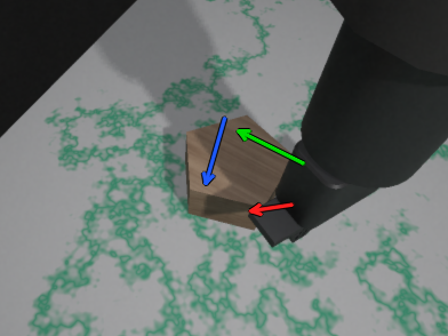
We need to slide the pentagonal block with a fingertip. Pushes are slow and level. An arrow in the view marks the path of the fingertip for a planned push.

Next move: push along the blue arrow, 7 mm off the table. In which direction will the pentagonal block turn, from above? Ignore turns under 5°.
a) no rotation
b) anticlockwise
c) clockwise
b
